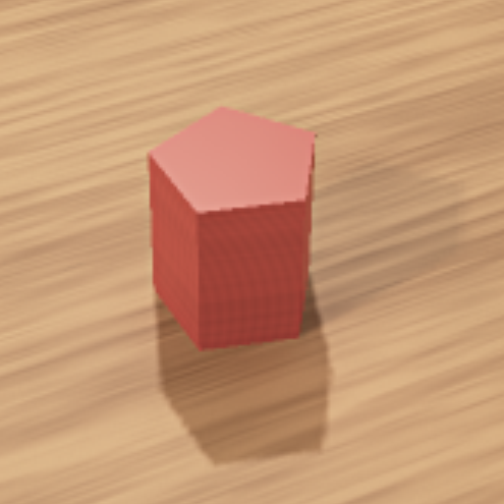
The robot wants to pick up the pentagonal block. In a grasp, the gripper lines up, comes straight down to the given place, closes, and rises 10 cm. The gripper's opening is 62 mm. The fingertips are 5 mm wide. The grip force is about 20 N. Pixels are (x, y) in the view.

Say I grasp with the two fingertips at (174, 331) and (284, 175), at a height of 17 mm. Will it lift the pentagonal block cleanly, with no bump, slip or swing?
Yes.
